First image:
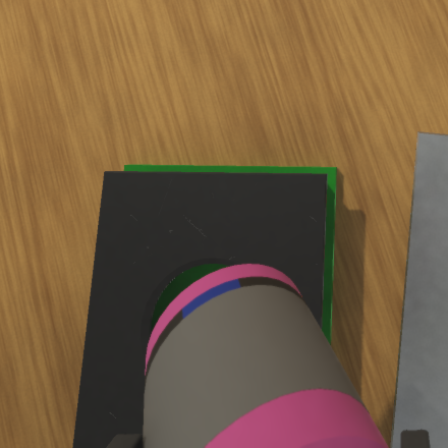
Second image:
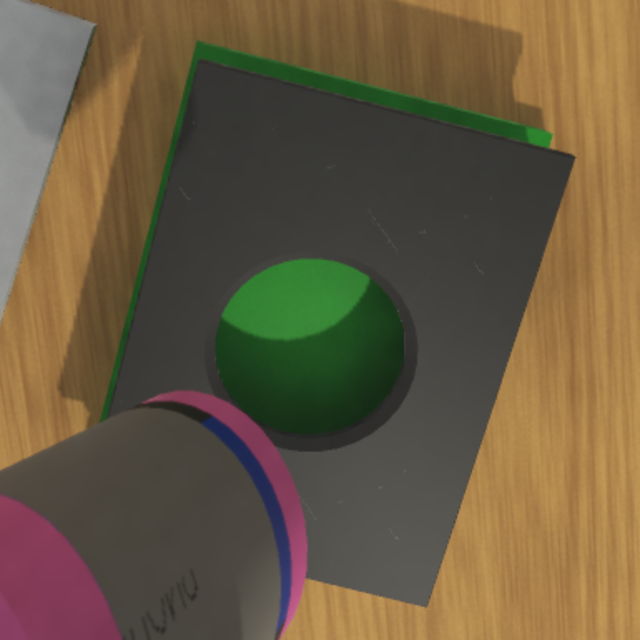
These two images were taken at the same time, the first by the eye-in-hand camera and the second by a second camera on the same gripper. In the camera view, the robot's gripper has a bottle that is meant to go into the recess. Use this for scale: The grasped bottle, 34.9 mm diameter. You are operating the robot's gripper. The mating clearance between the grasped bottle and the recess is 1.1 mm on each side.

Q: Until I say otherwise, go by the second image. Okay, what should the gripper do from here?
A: Swing the bottle's tail end 24° right and 22° away from the camera, pivoting on its leading end. Shift the bottle 20.5 mm right and 5.7 mm toward the camera. Then push it straight in.
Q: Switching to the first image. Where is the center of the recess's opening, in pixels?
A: (207, 327)
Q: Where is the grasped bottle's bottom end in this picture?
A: (230, 331)
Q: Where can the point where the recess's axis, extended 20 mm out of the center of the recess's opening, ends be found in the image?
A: (174, 361)
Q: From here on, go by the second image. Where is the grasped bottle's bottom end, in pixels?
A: (199, 516)
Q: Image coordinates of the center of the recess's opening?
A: (310, 353)
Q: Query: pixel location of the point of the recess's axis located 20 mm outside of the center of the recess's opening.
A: (325, 424)
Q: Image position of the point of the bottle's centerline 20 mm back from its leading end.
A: (124, 582)
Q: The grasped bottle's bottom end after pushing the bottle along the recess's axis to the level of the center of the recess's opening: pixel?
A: (206, 387)
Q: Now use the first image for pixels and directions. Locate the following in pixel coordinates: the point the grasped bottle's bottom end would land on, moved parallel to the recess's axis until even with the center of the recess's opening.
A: (267, 287)
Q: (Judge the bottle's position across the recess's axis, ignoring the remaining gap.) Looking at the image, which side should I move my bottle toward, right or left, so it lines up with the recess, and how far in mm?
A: Left, 17.8 mm
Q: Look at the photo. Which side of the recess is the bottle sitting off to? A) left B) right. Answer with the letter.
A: B
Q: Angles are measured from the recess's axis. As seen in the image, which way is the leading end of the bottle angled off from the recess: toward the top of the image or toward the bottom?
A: top
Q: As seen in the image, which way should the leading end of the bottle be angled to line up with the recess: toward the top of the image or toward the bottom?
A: bottom
